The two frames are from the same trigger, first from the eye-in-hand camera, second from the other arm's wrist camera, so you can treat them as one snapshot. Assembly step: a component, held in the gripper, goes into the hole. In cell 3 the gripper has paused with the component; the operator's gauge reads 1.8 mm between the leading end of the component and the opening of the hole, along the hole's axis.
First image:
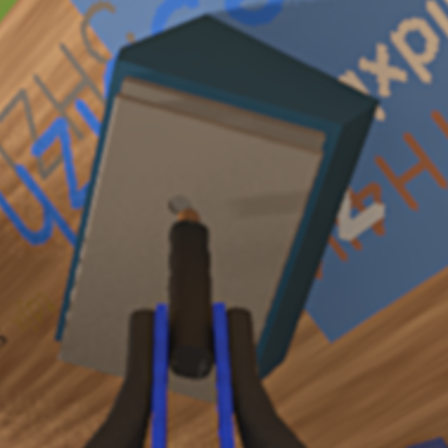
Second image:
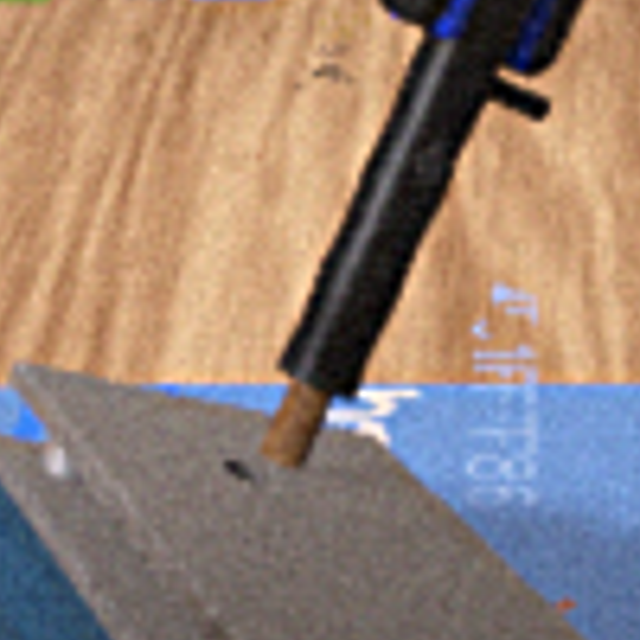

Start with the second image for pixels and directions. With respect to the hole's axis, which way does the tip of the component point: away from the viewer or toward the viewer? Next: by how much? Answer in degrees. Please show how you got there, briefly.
If it were straight, the component would be seen about 73° from end-on
It's seen about 83° from end-on
Its back end leans 83 - 73 = 10° away from the viewer, so its tip points toward the viewer
So: 10° toward
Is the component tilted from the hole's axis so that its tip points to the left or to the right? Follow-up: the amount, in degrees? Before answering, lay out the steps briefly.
Tip at (280, 461)
30 mm back along its center line: (430, 122)
If it were straight, that would be at (411, 119)
The difference has a component of 19.8 px to the right
At about 12.6 px/mm, that's 19.8 / 12.6 = 1.6 mm
Its back end leans asin(1.6 / 30) = 3° that way, so its tip points to the left
So: 3° left
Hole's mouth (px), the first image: (179, 206)
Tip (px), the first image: (188, 218)
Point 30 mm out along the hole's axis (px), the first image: (151, 301)
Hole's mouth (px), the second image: (247, 472)
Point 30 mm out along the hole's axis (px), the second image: (376, 131)
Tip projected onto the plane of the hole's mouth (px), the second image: (273, 481)
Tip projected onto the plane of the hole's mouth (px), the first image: (190, 212)
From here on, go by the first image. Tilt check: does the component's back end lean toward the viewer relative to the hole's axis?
Yes
